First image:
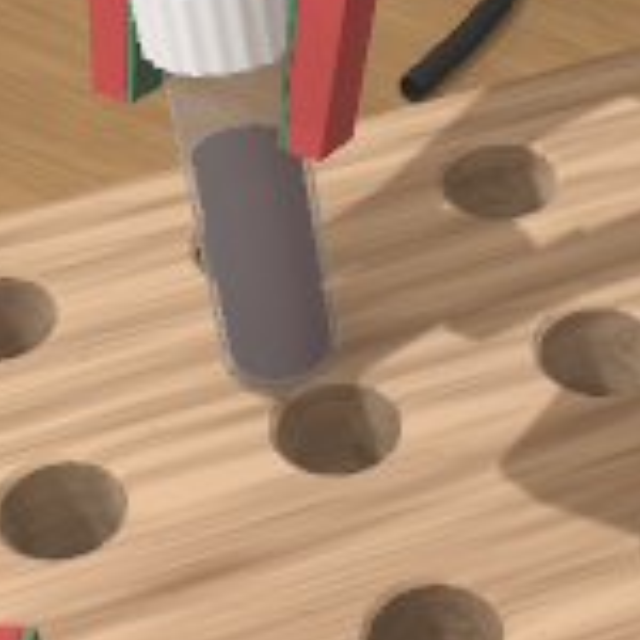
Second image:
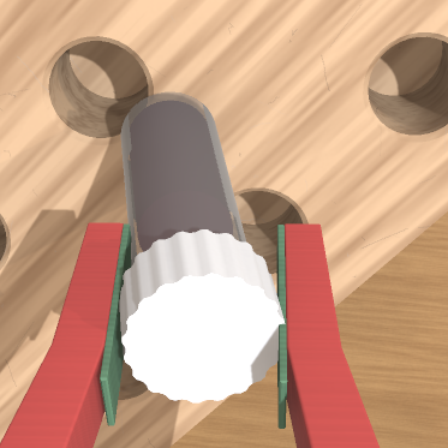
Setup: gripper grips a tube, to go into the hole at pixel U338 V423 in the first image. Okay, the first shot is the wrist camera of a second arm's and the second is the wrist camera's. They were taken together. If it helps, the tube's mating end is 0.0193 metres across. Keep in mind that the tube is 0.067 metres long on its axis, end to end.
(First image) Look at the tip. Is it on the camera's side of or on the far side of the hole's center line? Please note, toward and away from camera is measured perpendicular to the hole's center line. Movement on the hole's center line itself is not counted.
Far side
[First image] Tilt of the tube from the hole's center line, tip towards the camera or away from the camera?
Towards
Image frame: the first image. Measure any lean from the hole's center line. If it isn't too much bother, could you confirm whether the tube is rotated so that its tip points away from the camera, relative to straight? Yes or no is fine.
No
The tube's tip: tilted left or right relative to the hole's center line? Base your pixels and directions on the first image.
Right
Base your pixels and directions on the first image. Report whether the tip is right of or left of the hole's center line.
Left
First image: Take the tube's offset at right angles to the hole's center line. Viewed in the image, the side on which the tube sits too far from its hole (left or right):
Left
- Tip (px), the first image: (282,356)
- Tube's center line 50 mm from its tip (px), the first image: (230,70)
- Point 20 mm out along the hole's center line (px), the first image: (326,332)
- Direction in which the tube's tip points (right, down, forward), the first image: [0.08, 0.73, 0.68]
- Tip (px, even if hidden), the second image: (168,133)
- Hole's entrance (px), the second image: (97,92)
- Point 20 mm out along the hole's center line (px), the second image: (84,123)
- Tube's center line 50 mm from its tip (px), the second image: (193,275)
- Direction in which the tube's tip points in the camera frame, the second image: [-0.11, -0.55, 0.83]
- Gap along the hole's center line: 1.9 mm
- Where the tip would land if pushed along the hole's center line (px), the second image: (169,130)
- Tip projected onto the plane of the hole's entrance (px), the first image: (284,364)
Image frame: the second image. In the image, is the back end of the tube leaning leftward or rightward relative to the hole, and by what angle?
Rightward, 10°
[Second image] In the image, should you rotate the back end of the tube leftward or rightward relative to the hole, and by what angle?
Leftward, 10°
